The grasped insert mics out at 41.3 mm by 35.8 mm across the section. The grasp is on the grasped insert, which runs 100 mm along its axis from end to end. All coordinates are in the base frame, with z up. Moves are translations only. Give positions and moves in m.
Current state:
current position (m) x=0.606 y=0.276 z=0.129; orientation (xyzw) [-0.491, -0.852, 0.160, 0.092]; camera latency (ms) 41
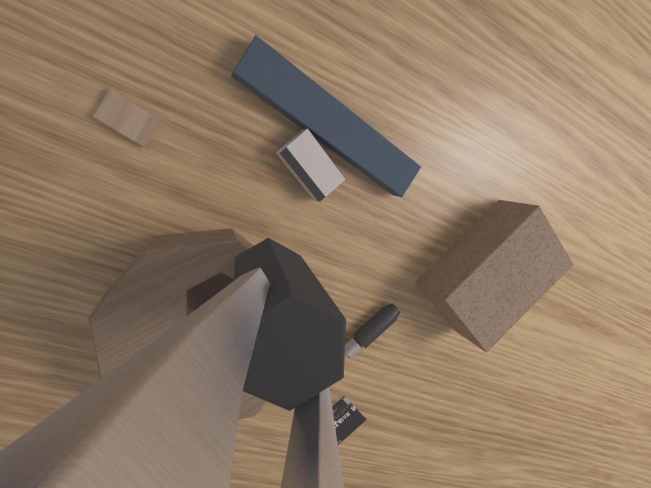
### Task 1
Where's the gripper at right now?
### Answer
x=0.606 y=0.276 z=0.129
